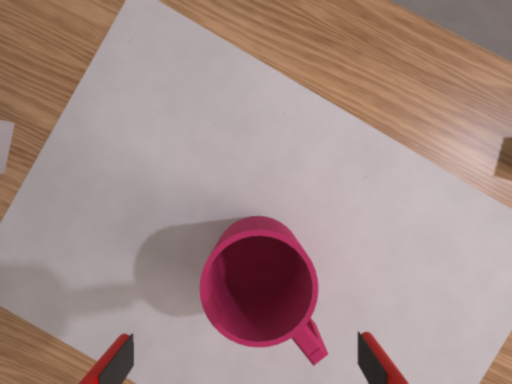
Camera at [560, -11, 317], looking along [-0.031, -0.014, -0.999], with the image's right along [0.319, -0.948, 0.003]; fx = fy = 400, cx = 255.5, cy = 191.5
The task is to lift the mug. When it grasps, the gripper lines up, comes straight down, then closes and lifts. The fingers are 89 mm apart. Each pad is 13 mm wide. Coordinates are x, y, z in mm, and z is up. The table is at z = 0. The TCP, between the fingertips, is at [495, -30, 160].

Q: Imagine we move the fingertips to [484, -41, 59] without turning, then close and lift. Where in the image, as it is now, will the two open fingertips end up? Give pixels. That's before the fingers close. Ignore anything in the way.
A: [191, 303] and [328, 302]

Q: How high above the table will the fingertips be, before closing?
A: 59 mm

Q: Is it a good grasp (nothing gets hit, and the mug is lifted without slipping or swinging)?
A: Yes.

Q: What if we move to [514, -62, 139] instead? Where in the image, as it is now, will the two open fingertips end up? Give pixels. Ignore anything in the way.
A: [228, 312] and [425, 310]

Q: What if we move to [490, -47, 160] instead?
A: [172, 373] and [395, 371]

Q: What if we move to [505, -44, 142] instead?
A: [184, 320] and [385, 319]

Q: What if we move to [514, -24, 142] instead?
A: [146, 288] and [347, 286]

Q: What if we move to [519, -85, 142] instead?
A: [280, 319] and [480, 318]
